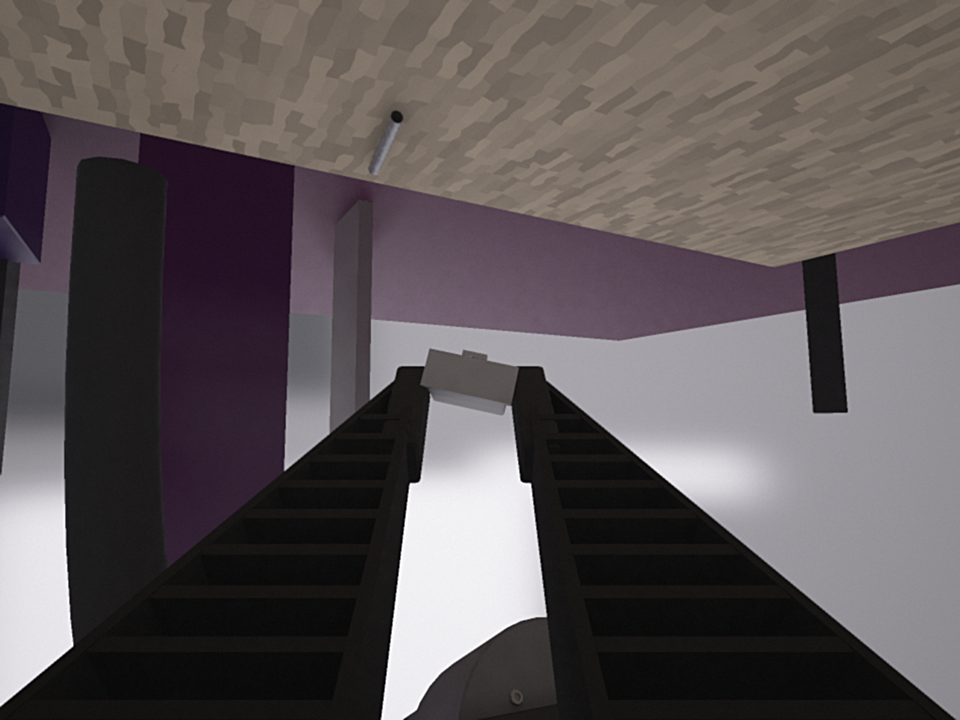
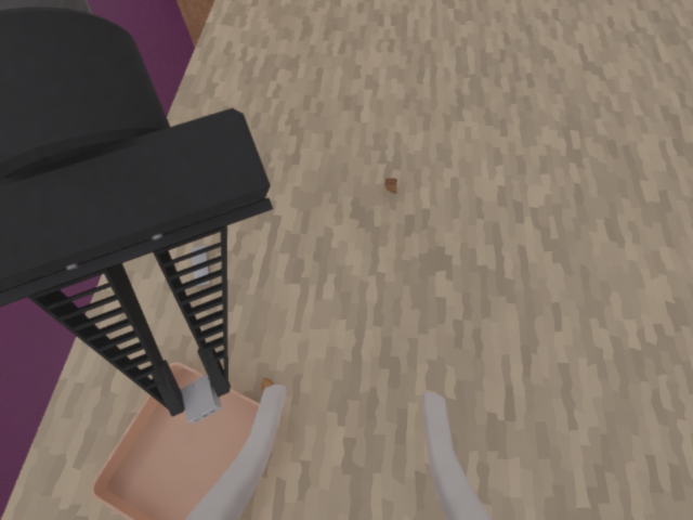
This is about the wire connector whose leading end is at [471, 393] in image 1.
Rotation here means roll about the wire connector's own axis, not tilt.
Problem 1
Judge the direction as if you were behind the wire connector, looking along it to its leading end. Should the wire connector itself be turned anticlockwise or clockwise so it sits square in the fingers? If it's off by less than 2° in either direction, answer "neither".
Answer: anticlockwise
